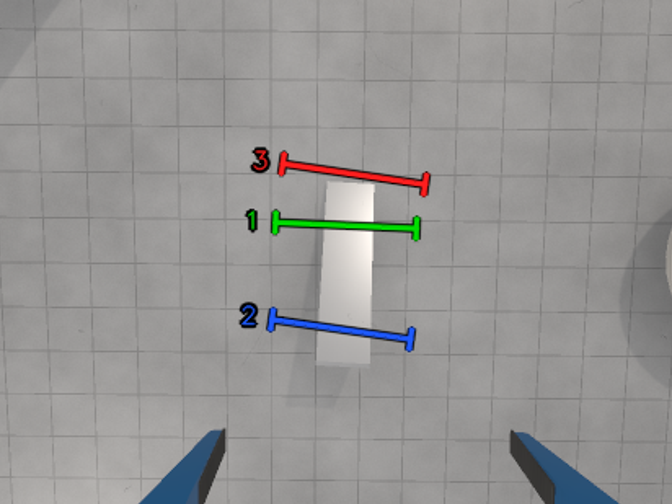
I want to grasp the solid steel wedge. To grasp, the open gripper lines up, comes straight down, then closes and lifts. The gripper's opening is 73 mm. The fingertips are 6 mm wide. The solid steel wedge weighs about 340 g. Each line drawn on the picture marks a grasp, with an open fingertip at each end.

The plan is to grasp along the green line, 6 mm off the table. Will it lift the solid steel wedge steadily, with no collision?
Yes.
